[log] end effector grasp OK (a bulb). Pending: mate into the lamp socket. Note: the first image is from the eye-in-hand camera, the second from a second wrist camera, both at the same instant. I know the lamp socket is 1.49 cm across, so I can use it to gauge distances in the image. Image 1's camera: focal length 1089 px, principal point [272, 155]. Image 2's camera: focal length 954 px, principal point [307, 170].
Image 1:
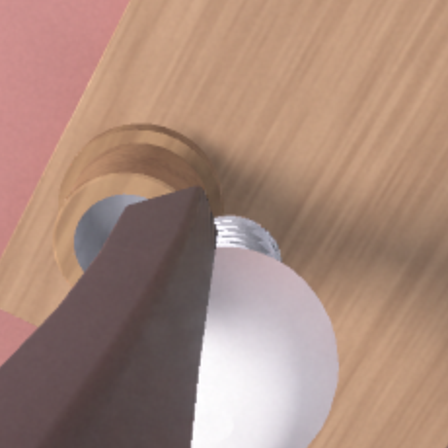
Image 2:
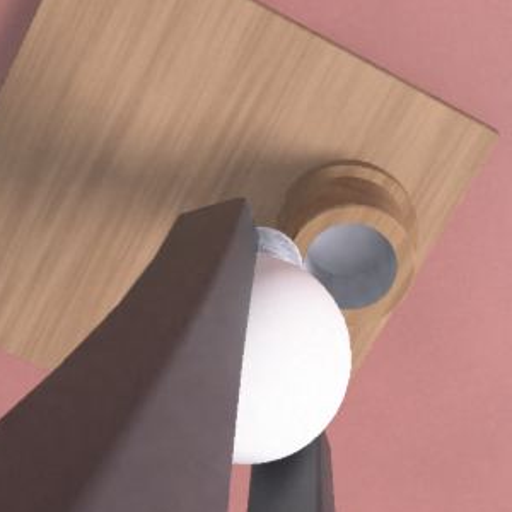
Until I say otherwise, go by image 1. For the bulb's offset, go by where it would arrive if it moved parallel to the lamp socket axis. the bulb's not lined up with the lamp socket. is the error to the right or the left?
to the right
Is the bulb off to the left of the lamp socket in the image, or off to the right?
It's off to the right.
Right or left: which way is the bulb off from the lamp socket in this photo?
It's off to the right.
